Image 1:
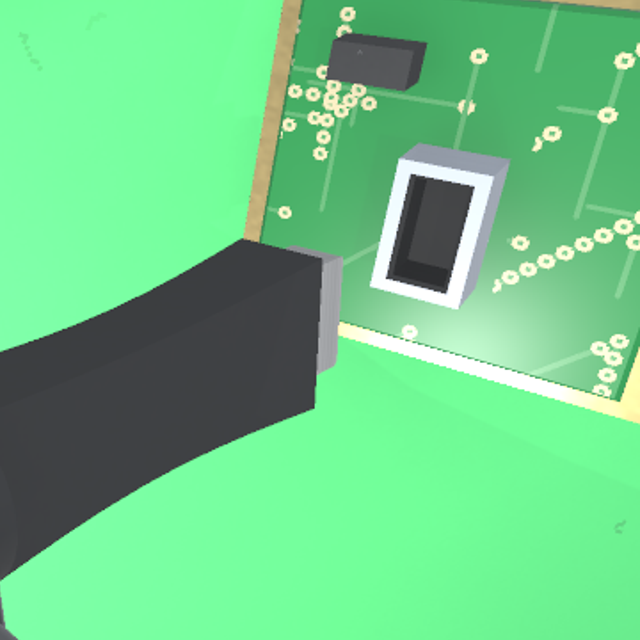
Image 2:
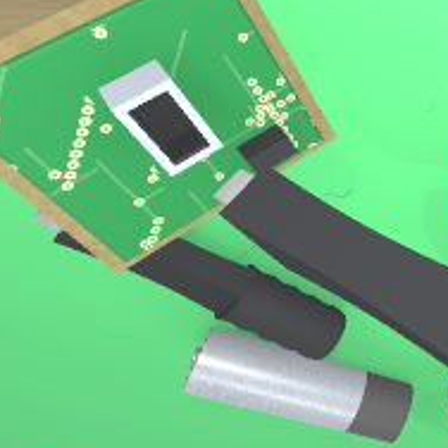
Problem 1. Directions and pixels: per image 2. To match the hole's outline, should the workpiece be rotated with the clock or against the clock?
with
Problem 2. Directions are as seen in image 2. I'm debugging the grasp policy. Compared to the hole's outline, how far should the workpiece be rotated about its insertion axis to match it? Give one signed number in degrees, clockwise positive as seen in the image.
7°
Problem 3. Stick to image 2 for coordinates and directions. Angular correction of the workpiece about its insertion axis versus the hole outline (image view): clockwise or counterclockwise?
clockwise
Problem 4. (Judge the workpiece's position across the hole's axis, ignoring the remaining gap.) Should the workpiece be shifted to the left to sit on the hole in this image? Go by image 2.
Yes
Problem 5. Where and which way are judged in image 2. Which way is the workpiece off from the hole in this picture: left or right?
right
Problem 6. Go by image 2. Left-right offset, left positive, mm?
-3.0 mm
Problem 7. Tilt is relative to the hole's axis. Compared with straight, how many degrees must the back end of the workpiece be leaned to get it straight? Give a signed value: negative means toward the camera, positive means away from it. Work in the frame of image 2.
+4°
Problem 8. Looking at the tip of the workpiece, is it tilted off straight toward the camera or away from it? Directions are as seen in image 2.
Away
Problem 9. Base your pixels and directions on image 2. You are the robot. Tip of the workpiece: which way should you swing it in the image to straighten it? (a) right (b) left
a
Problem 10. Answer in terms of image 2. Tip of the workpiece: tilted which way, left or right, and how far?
14° to the left
